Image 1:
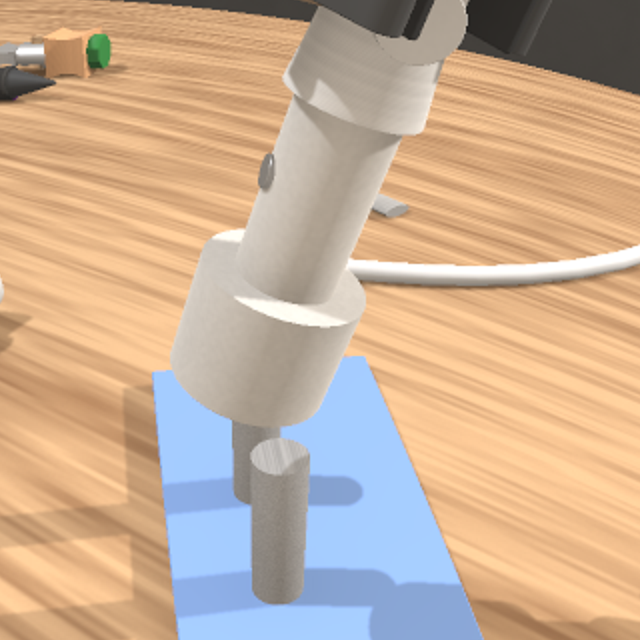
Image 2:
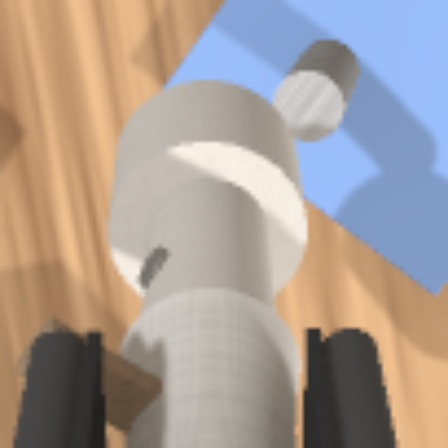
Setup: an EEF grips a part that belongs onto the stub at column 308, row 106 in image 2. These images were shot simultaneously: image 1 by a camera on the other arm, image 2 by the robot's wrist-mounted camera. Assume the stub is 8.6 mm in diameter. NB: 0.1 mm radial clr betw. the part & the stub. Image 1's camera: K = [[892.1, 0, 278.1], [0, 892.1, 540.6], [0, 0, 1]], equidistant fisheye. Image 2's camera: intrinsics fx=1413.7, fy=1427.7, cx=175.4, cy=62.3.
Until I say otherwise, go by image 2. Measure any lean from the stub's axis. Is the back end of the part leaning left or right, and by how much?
Right, 10°

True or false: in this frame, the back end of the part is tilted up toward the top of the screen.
False

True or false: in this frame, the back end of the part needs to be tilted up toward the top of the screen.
True

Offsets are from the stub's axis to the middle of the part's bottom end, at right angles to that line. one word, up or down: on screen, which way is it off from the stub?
down

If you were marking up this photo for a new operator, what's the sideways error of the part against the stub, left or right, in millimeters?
Left, 9.0 mm

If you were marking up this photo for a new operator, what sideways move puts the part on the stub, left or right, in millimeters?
Right, 9.0 mm
